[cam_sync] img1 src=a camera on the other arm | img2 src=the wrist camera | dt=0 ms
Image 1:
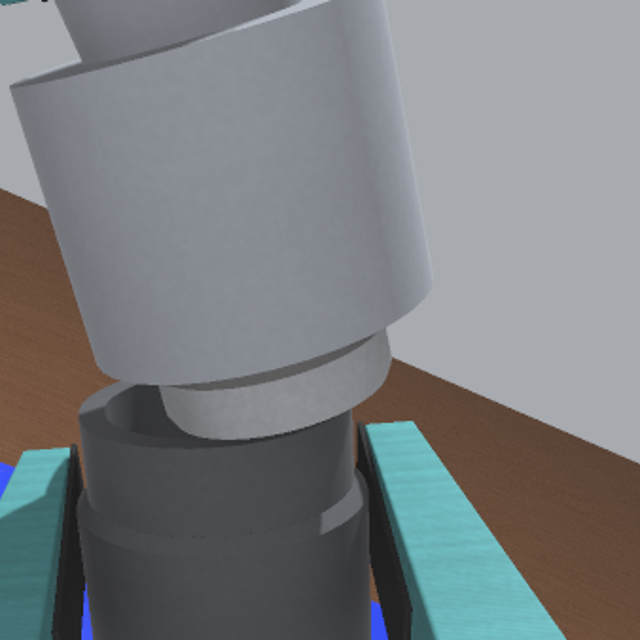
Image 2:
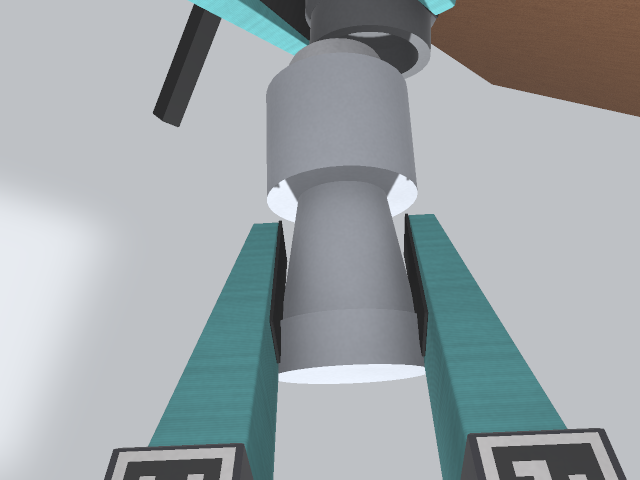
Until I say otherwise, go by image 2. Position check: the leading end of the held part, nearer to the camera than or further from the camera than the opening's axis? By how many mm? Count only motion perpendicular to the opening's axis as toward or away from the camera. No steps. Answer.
1.6 mm further
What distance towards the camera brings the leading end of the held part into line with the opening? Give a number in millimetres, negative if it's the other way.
+1.6
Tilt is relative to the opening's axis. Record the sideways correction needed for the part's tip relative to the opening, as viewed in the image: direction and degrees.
Right, 4.7°
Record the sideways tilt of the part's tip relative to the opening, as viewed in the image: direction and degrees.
Left, 4.7°
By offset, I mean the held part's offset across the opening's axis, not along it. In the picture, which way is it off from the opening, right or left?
left
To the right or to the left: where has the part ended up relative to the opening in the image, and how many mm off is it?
To the left, 8.6 mm
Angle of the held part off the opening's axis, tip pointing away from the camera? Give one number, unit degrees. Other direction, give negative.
+9.5
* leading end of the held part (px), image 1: (278, 390)
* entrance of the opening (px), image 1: (213, 400)
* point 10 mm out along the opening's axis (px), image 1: (207, 312)
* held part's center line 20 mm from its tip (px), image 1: (233, 205)
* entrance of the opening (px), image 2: (369, 57)
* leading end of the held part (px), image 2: (335, 68)
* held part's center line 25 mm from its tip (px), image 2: (339, 156)
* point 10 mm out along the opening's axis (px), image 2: (368, 95)
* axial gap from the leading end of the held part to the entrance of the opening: 2.3 mm
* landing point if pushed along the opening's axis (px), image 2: (335, 60)
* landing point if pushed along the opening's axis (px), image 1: (280, 410)
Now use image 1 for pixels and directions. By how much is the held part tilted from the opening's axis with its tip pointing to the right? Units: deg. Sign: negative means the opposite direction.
+10.1
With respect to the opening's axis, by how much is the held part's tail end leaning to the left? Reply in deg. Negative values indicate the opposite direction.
+10.1
